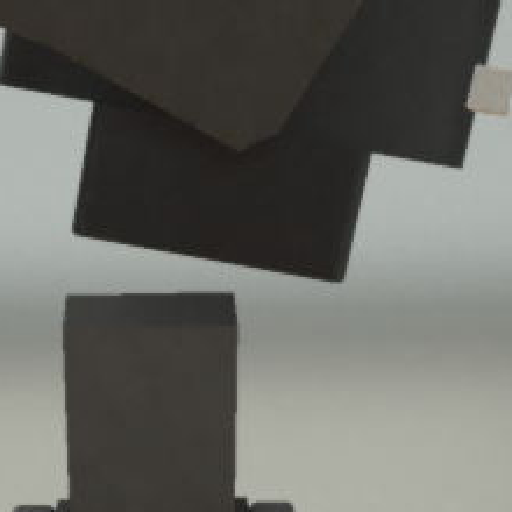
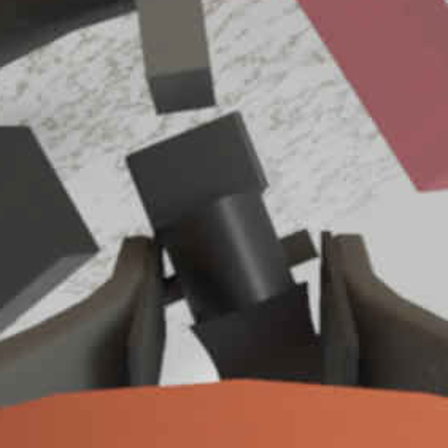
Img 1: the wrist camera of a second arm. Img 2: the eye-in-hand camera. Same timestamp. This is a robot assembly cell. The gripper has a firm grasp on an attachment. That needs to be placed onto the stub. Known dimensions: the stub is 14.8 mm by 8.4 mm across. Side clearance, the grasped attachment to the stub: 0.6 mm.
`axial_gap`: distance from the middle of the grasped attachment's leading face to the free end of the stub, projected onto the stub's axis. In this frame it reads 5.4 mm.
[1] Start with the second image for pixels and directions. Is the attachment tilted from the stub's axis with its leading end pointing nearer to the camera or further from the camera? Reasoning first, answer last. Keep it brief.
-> If it were straight, the attachment would be seen about 72° from end-on
It's seen about 83° from end-on
Its tail end leans 83 - 72 = 11° further from the camera, so its leading end points nearer to the camera
=> Nearer
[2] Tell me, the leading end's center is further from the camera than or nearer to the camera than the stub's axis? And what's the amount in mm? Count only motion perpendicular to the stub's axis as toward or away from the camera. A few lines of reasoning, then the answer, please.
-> The second image: leading end at (181, 144), stub at (182, 92)
The first image: leading end at (205, 252), stub at (150, 310)
Let g be the gap along the axis, d the offset away from the second image's camera, and s the offset to the right in the second image
s ≈ -1.1 mm
In the second image it looks 6.7 mm out along the axis: 0.94 g + 0.35 d = 6.7
In the first image it looks 4.7 mm across the axis (right is positive): 1.0 d + 0.03 s = 4.7
Solving: g = 5.4 mm, d = 4.7 mm
=> Further, 4.7 mm
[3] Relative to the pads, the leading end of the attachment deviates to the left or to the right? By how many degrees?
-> Left, 22 deg
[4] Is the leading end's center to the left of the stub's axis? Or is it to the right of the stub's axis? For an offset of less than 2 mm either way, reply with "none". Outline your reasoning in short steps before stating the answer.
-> Leading end at (181, 144), stub at (182, 92)
Gap along the axis ≈ 5.4 mm
Pushed straight on, it lands at (176, 106)
Its miss has a component of 8.0 px to the left
Scale that way ≈ 7.51 px/mm
Offset = 8.0 / 7.51 = 1.1 mm
=> none
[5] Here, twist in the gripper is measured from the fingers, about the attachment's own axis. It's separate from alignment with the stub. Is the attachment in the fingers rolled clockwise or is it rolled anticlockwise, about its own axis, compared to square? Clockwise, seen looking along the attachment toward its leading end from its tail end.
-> Clockwise
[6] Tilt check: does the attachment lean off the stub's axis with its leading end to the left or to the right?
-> Left
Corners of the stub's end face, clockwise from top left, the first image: (66, 294), (233, 291), (238, 325), (62, 329)
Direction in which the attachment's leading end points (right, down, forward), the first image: [-0.17, 0.94, 0.31]
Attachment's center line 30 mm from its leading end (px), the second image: (263, 350)
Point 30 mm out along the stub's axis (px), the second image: (211, 315)
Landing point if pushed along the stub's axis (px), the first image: (204, 313)
